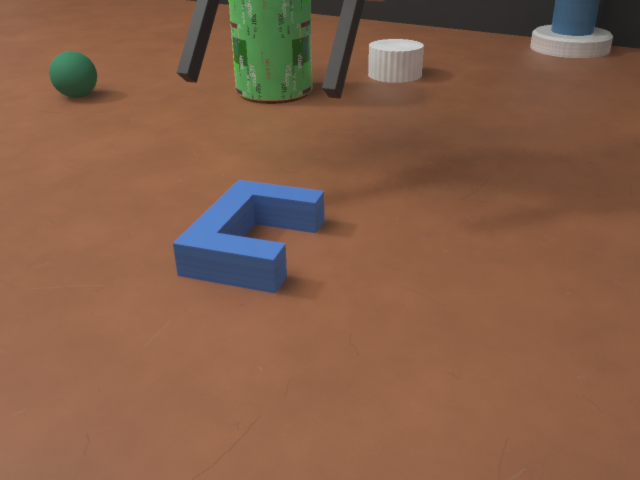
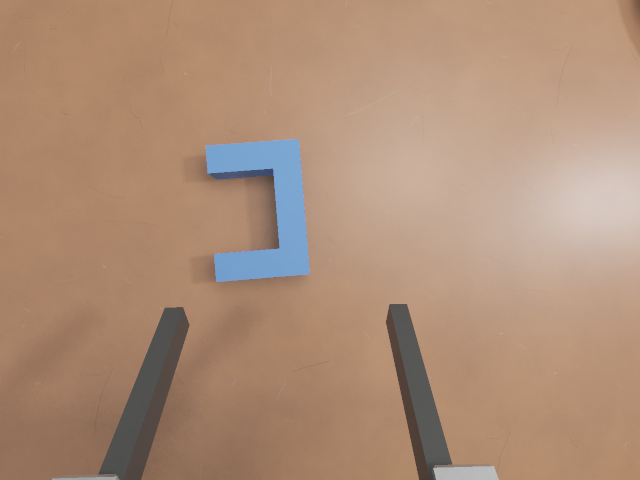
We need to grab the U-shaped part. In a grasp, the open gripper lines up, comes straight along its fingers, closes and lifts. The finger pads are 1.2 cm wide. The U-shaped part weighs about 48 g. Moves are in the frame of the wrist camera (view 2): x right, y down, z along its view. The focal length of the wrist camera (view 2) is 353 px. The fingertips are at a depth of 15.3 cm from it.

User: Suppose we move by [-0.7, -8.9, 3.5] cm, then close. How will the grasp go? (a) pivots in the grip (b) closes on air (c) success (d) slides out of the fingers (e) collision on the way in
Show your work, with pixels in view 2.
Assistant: Open fingertips: [198, 134] and [362, 134]
Their height above the table: 4.2 cm
Way in: clear.
Between the pads: nothing. They close 2.9 cm to the side of it.
Answer: b

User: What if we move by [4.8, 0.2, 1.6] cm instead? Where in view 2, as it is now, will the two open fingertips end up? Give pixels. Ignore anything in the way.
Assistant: [299, 312] and [479, 309]

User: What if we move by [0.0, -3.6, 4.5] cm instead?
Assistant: [217, 234] and [372, 232]

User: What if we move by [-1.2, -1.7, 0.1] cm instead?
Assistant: [158, 276] and [358, 274]

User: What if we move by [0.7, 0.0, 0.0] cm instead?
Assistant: [202, 315] and [403, 312]
